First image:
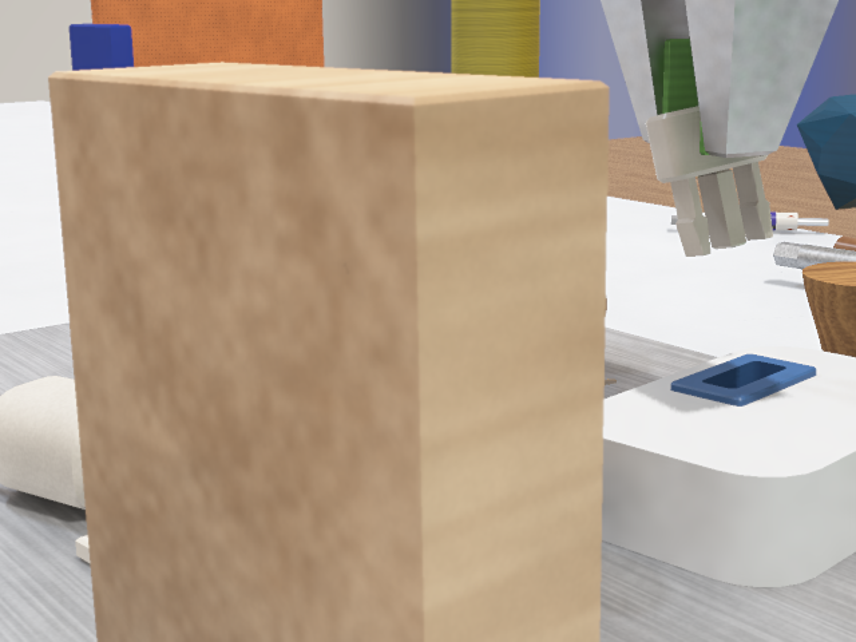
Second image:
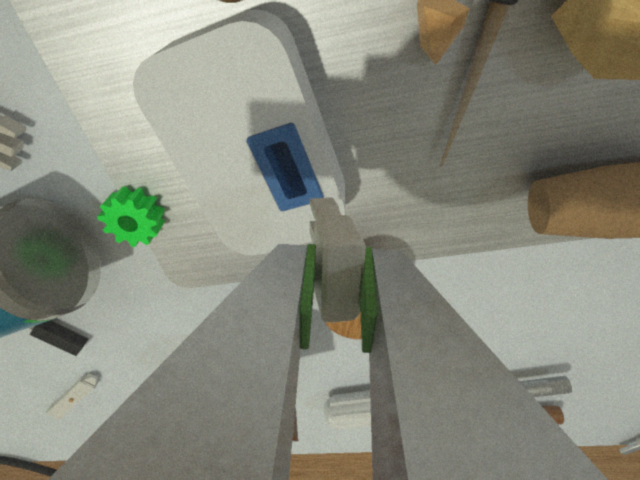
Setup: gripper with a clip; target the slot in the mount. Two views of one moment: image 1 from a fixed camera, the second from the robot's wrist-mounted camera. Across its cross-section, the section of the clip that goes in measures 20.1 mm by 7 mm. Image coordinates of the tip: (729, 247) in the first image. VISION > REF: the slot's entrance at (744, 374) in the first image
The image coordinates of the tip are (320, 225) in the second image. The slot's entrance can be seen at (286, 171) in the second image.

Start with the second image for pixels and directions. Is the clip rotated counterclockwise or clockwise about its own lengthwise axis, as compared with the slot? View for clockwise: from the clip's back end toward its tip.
Clockwise
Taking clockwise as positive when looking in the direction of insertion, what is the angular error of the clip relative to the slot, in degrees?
21.2°
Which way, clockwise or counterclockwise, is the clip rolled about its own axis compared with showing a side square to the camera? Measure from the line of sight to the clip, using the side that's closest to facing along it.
Clockwise
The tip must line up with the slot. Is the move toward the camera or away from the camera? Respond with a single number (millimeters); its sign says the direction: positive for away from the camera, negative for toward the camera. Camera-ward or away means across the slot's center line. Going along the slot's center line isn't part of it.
-3
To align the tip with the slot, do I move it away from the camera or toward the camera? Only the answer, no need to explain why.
Toward
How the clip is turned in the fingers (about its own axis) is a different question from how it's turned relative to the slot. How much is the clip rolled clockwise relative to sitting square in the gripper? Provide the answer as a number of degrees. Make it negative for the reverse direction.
-0.8
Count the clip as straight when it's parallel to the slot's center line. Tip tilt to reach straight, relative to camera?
9.1° toward the camera.
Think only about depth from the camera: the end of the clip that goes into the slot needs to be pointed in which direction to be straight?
Toward the camera
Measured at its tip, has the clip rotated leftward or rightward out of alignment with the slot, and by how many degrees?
Leftward, 11.4°
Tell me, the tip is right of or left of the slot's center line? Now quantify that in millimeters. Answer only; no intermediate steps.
Right, 14 mm
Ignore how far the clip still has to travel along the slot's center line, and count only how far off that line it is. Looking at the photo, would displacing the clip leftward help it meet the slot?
Yes
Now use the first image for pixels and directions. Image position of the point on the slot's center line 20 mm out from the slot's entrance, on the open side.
(749, 280)
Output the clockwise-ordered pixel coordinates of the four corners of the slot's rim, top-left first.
(698, 381), (755, 360), (789, 367), (733, 389)
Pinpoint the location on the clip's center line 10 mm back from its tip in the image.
(720, 201)
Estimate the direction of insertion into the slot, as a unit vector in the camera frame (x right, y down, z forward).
[0.02, 0.97, 0.24]
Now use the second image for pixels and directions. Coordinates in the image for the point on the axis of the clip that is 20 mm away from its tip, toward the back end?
(334, 261)
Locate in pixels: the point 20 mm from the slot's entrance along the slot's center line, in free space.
(278, 202)
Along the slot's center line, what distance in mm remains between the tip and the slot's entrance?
24 mm
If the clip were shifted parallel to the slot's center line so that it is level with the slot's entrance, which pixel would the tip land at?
(324, 185)
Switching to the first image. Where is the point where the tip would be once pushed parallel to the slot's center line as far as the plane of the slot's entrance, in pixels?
(725, 356)
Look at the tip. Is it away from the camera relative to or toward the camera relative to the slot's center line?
Away
